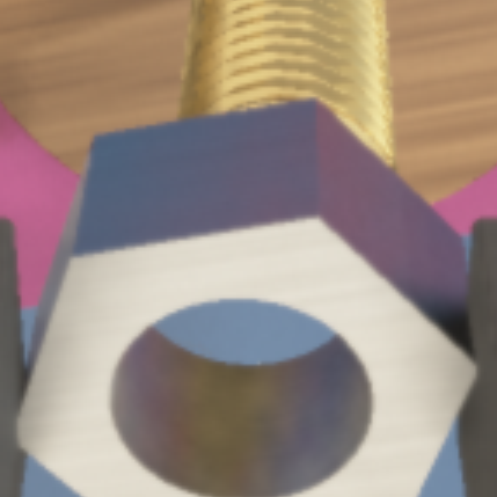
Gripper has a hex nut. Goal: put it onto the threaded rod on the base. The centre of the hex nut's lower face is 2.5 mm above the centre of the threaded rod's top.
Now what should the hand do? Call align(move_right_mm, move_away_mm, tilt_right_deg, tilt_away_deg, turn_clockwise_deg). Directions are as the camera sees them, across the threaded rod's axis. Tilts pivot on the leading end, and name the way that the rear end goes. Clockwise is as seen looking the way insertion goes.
align(2.8, -5.3, 0, -3, 0)
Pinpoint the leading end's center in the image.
(247,270)
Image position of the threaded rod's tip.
(282,203)
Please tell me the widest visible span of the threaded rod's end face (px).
213
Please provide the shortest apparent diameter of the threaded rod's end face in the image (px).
181
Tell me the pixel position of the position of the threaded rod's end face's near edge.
(287,110)
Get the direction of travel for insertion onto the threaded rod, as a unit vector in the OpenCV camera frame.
[0.03, -0.44, 0.90]
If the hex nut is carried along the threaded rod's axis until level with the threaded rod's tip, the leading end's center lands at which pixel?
(248,254)
